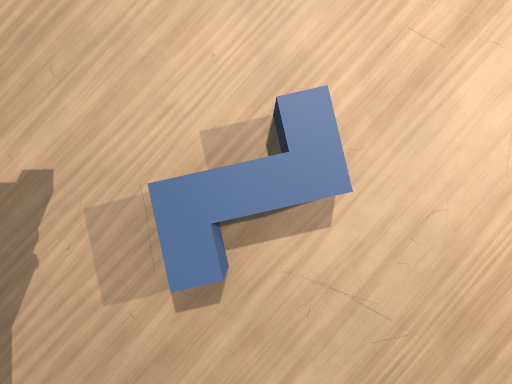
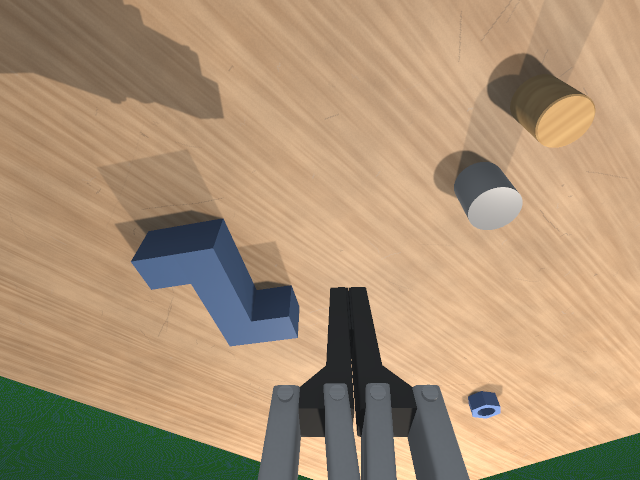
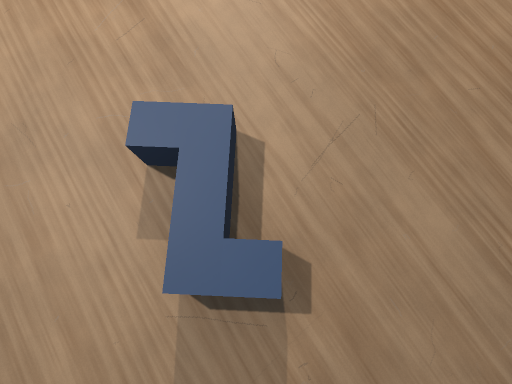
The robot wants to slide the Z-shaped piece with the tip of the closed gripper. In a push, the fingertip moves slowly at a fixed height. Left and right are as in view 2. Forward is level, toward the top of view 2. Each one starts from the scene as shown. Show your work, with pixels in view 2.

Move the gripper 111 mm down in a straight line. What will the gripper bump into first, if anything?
Path of the gripper's tip: (347, 303) to (337, 168)
Height above the table: 128 mm to 17 mm
Nothing is in the way.
Answer: Nothing

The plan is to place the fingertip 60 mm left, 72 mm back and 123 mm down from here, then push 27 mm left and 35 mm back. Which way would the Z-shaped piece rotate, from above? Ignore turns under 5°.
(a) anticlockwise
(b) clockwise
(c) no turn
Center of mass: (226, 287)
Path: (257, 243) to (229, 274)
Looking along the push, its line passes 1 mm right of the center of mass.
The fingertip meets that side 40° from head-on, so it slides along it, and the force ends up right of the center of mass.
That turns it counterclockwise.
Answer: a

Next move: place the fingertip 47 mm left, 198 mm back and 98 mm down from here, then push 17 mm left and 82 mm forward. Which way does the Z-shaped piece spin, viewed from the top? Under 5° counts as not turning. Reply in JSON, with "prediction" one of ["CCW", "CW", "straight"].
Center of mass: (226, 287)
Path: (282, 361) to (254, 304)
Looking along the push, its line passes 22 mm right of the center of mass.
Pushing on the right turns it counterclockwise.
Answer: {"prediction": "CCW"}
